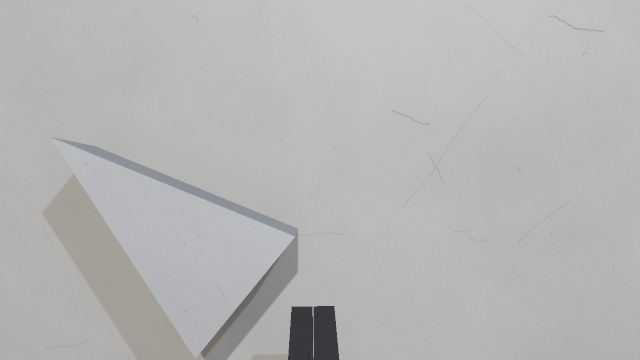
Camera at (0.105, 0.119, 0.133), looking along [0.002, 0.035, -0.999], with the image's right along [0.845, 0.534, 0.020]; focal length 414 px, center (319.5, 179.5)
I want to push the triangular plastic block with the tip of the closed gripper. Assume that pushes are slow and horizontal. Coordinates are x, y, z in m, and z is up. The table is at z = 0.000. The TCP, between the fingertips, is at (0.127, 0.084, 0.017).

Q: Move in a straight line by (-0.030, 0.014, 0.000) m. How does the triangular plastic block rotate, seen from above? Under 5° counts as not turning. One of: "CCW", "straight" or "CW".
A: CCW

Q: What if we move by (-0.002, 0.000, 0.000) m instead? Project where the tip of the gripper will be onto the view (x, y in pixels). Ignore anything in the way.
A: (306, 337)
